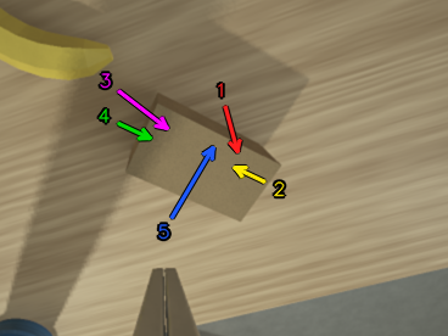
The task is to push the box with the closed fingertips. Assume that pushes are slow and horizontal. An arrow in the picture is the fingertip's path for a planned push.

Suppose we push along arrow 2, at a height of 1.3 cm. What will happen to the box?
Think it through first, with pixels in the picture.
The push goes from (263, 181) to (235, 167).
In the picture, it goes mostly left.
The center of mass is at (198, 156). Projected to the push's height, it's at (196, 150).
The push's line passes through the center of mass.
Pushing left, through the center of mass, slides it with almost no turn.
Answer: It slides along with almost no turn.
